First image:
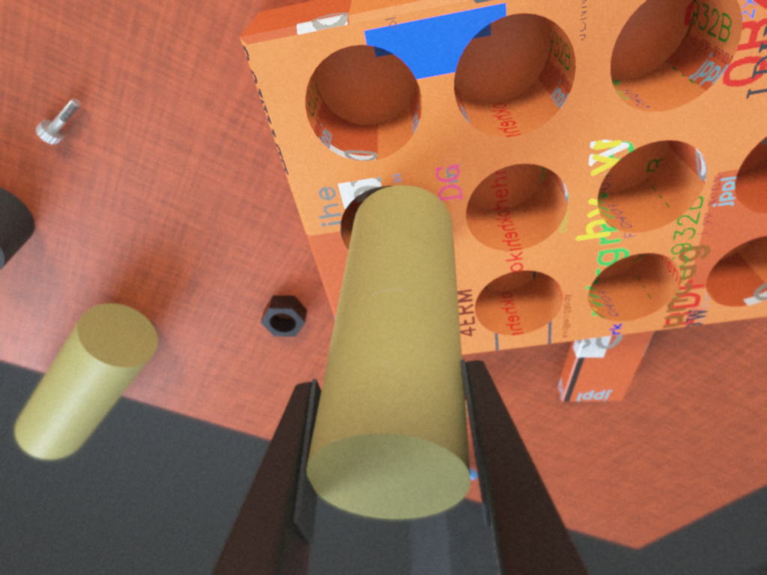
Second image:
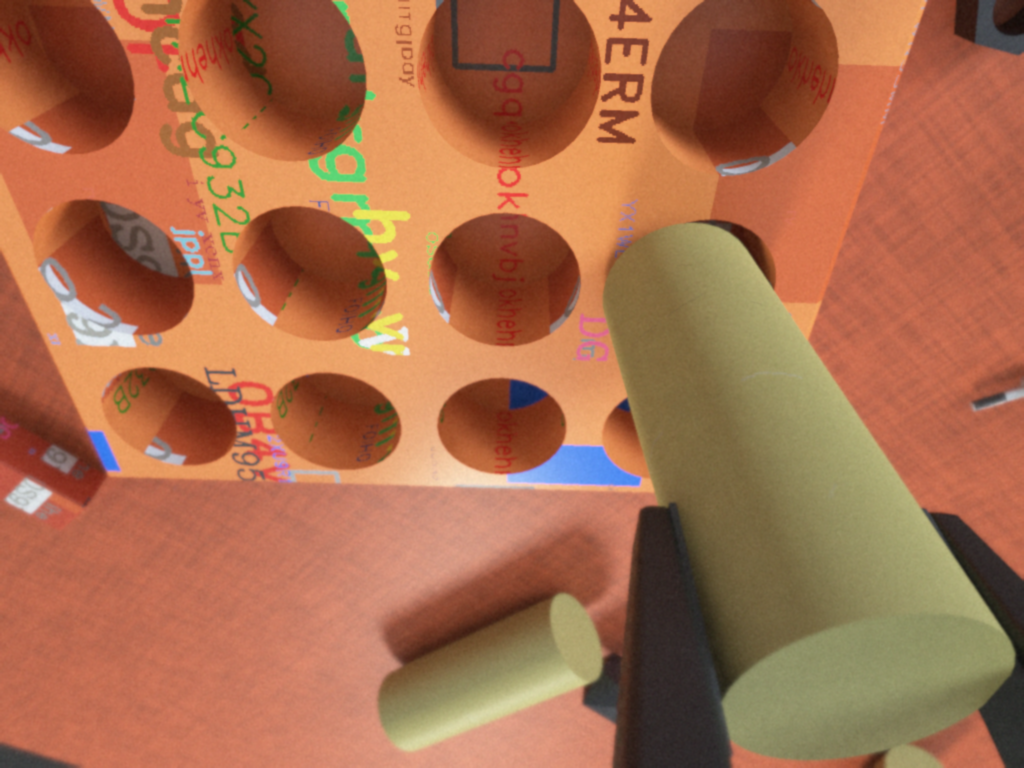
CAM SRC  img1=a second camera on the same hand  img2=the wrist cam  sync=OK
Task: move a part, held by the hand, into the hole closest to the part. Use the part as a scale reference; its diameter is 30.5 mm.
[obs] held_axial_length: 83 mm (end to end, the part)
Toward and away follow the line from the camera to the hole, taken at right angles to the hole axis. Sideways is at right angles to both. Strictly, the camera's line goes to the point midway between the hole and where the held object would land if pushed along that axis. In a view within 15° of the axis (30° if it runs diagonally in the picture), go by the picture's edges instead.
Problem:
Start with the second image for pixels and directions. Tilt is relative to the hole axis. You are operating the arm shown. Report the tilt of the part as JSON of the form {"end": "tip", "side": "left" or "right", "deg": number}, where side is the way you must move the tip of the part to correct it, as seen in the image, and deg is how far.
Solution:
{"end": "tip", "side": "right", "deg": 3}

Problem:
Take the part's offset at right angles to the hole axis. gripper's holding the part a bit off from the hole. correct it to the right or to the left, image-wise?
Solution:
to the right

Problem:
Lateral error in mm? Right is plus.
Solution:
-3.9 mm

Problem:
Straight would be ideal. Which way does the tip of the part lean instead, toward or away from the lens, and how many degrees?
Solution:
Toward the lens, 2°

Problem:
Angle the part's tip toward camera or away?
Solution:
away

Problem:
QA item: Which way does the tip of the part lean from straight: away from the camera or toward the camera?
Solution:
The tip leans 2° toward the camera.
